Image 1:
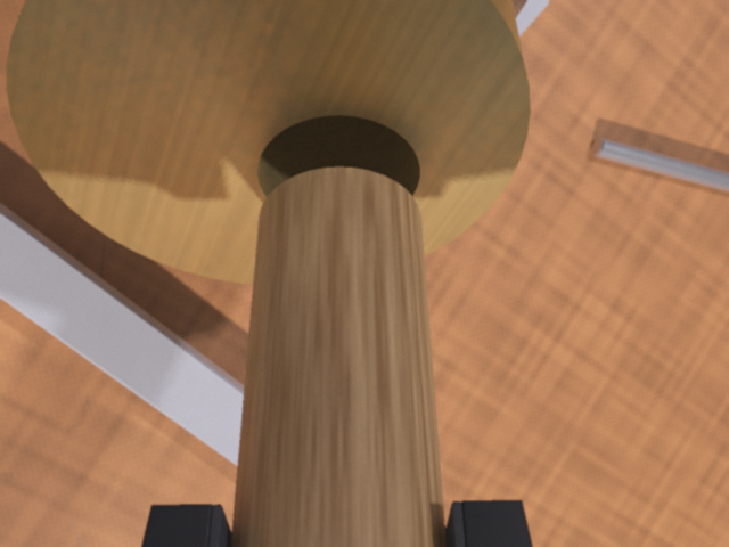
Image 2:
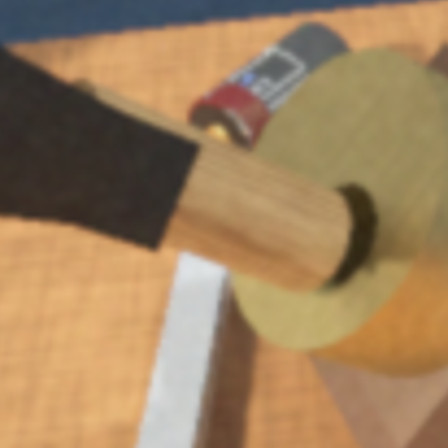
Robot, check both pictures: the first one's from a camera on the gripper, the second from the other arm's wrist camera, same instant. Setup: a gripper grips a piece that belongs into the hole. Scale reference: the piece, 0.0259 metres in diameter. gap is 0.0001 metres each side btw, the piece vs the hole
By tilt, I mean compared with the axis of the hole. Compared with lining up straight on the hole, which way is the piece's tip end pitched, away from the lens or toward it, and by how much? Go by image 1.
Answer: Away from the lens, 2°
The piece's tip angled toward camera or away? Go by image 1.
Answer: away
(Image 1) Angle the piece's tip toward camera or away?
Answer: toward
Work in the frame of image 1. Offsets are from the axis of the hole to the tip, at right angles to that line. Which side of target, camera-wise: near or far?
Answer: Far.
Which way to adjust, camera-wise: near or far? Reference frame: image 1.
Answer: Near.
